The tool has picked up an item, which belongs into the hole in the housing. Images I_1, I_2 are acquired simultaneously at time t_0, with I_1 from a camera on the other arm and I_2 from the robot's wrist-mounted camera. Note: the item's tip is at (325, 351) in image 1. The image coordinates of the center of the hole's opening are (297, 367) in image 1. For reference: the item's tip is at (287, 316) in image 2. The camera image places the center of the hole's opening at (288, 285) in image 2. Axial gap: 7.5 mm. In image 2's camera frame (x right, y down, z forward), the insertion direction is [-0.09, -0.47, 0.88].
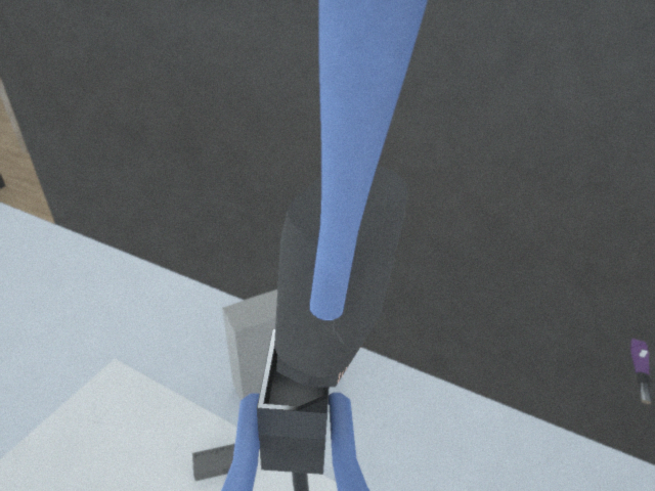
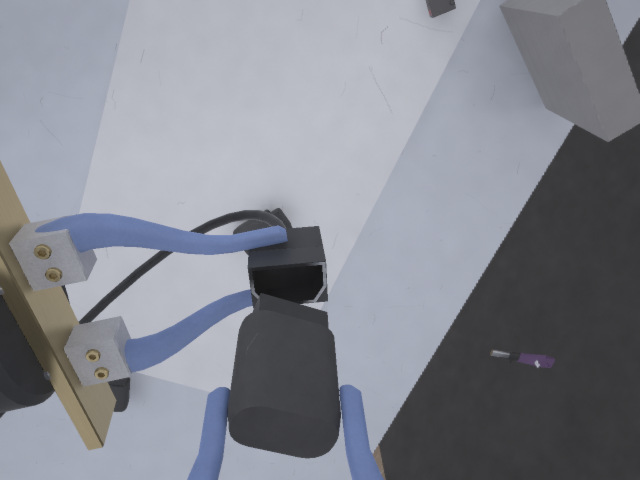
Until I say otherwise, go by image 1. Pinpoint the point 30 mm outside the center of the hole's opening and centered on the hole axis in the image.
(297, 266)
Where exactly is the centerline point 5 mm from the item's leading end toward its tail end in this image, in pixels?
(328, 336)
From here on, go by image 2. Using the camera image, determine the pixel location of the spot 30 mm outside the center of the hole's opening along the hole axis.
(293, 348)
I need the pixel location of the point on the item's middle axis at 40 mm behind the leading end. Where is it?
(284, 429)
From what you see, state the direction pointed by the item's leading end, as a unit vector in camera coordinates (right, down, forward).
[-0.04, -0.54, 0.84]
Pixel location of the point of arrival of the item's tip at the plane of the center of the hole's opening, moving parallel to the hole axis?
(286, 302)
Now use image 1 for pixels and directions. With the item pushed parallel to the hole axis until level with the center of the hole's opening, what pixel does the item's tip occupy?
(324, 373)
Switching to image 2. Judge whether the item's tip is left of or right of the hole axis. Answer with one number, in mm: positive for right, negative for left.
-1
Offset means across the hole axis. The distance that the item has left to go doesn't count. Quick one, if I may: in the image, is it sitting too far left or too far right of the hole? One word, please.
left
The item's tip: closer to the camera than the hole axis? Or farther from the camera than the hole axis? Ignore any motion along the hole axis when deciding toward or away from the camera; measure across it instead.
Farther
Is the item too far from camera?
Yes
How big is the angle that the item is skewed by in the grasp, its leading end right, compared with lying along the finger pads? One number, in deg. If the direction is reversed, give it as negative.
1.2
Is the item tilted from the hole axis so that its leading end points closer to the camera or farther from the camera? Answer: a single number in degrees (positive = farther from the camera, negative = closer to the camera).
-4.2
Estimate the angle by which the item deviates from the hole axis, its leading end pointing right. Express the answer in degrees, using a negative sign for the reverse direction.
3.3
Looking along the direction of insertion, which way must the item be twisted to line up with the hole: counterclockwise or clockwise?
counterclockwise
